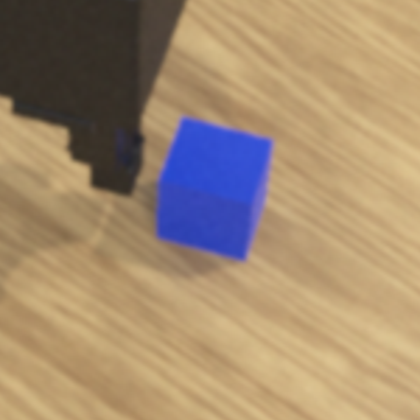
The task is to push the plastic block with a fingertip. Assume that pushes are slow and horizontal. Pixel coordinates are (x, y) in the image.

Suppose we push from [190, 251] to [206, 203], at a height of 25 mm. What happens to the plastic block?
It slides along with almost no turn.
